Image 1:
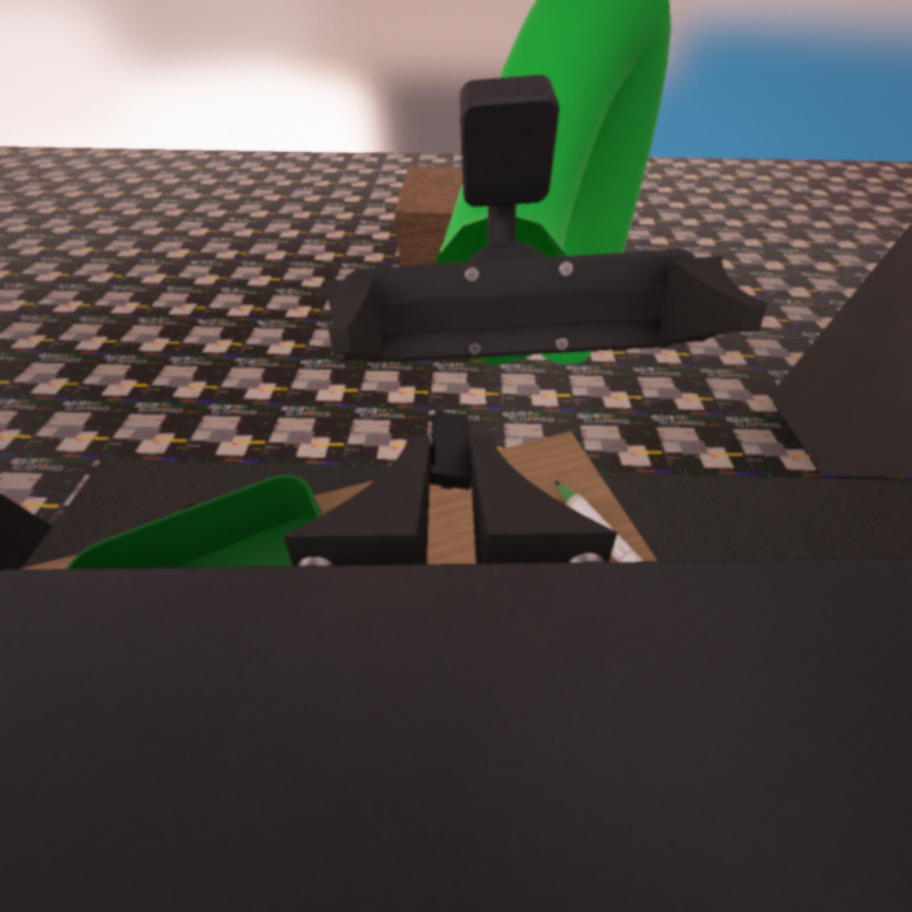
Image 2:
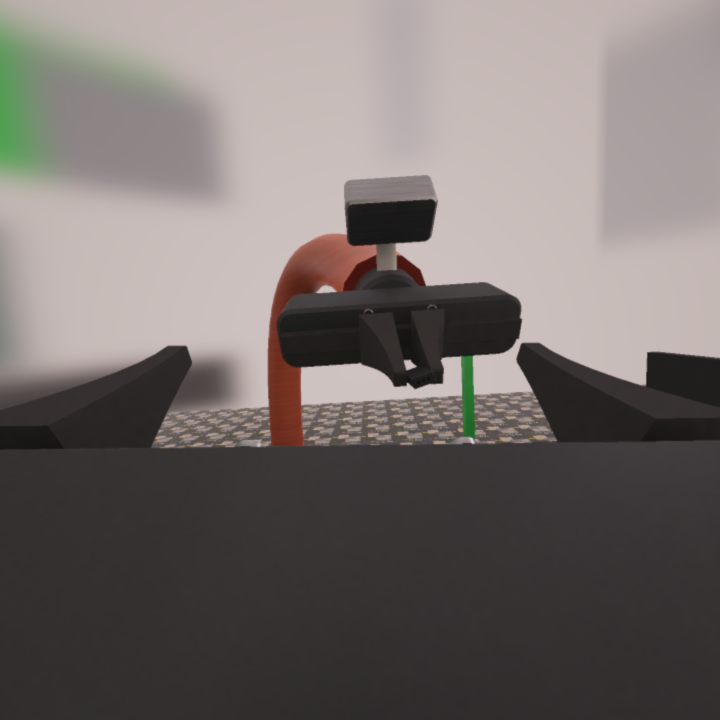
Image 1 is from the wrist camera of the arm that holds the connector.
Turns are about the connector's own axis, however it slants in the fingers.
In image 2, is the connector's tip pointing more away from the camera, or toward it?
Toward

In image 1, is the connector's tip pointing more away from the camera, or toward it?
Away

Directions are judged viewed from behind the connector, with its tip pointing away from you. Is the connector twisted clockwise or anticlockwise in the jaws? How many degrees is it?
Clockwise, 16.3°

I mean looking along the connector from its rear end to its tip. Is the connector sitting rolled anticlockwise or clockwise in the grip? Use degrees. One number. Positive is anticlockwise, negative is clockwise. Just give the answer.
-16.3
